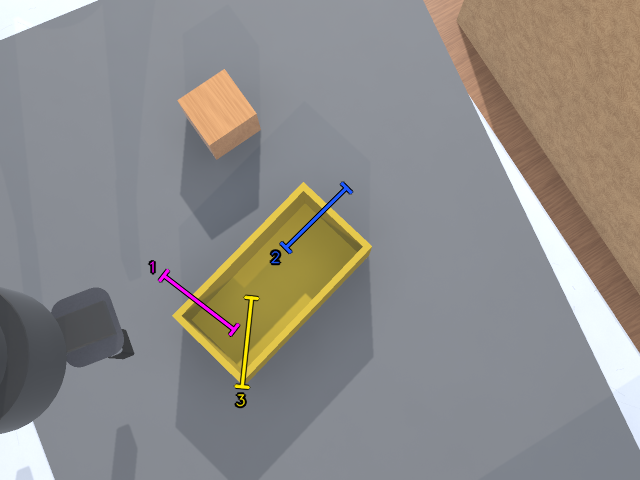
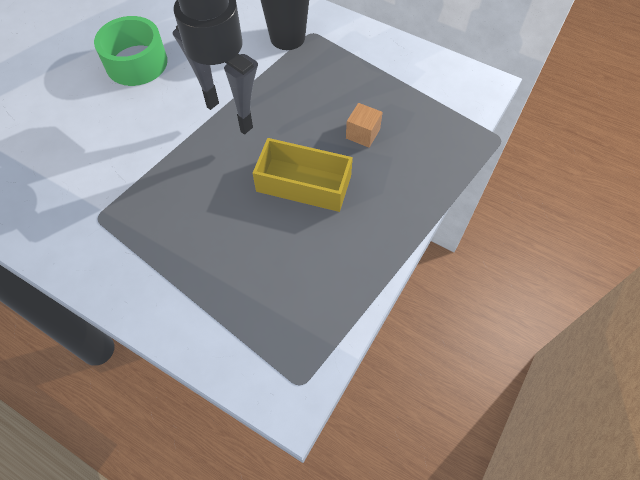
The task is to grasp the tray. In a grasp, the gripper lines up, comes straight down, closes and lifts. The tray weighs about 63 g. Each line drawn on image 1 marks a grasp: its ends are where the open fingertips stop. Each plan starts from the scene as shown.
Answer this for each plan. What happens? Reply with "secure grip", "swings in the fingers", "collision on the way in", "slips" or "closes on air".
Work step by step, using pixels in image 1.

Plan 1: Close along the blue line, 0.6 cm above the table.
Open fingertips: [285, 247] and [346, 187]
Way in: clear.
The fingers overlap it by 3.6 cm from their tips.
Width at the pads: 0.3 cm
Once gripped, the pads press on it head-on.
Weight: about 63 g
Center of mass: [275, 285], 5.6 cm horizontally from the middle of where it's gripped
The pads can hold that.
Answer: secure grip

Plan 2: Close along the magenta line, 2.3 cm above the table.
Open fingertips: [163, 275] and [234, 329]
Way in: clear.
The fingers overlap it by 1.8 cm from their tips.
Width at the pads: 0.4 cm
Once gripped, the pads press on it head-on.
Weight: about 63 g
Center of mass: [275, 285], 4.9 cm horizontally from the middle of where it's gripped
The pads can hold that.
Answer: secure grip
